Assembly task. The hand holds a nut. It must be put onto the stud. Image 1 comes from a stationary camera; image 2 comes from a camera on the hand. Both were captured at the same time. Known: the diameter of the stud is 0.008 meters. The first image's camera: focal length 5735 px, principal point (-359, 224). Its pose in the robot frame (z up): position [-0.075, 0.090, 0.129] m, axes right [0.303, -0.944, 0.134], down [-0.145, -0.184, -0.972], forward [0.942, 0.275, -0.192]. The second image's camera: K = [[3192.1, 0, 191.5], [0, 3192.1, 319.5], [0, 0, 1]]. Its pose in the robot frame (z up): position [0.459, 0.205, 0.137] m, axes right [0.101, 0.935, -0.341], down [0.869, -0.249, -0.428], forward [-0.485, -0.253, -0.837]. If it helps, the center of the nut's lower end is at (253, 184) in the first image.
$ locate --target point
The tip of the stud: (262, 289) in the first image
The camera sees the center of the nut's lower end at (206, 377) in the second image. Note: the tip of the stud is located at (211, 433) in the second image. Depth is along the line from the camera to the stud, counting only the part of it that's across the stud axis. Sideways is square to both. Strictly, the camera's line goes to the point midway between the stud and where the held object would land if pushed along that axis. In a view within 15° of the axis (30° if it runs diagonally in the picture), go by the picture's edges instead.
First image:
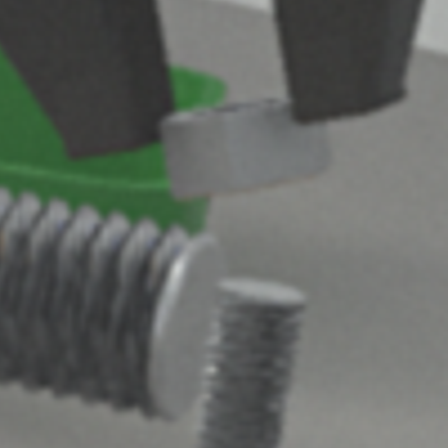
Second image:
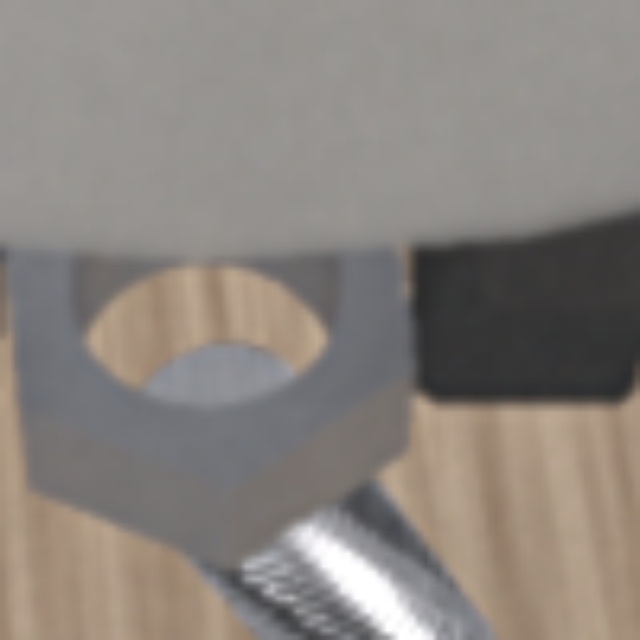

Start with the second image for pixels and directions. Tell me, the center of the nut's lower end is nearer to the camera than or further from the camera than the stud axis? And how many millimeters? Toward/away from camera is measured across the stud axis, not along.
3.4 mm nearer

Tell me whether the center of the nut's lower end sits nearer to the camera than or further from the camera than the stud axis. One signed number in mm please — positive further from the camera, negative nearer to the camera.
-3.4

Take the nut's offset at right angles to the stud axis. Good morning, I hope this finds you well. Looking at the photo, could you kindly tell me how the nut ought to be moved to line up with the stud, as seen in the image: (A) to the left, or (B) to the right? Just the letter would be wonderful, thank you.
A

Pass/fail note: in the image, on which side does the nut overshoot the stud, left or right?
Right
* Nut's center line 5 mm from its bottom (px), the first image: (243, 127)
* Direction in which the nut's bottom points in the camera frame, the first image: [0.18, 0.98, 0.07]
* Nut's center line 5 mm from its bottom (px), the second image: (206, 309)
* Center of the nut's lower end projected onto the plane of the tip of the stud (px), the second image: (285, 474)
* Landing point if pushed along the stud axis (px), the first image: (238, 279)

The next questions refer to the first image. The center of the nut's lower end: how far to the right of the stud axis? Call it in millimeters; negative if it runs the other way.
-2.1
